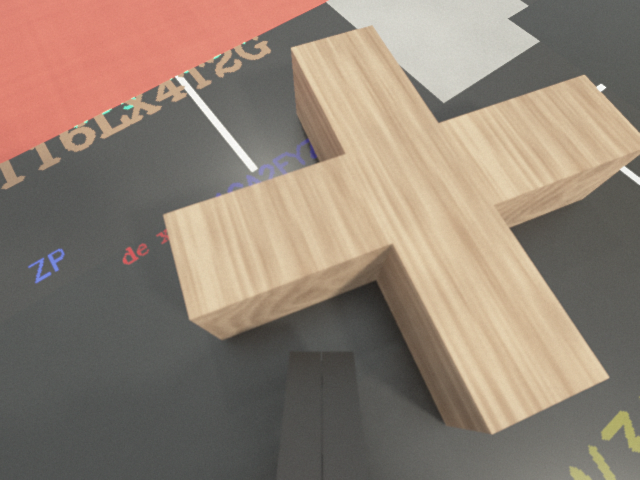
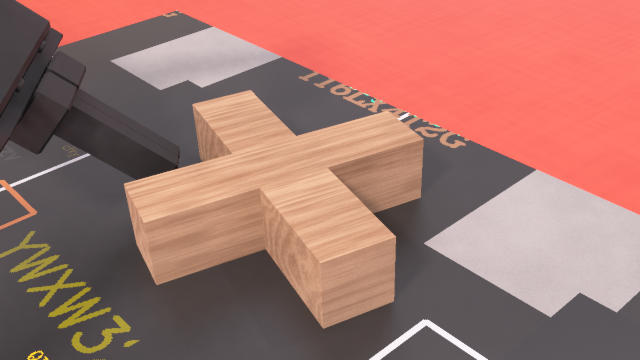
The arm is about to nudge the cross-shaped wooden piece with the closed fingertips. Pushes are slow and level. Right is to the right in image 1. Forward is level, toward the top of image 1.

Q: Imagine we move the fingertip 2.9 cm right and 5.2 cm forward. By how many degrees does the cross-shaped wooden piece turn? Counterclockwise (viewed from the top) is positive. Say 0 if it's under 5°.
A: 0

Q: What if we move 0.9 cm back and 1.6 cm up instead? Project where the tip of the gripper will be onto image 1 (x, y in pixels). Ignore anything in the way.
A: [321, 416]
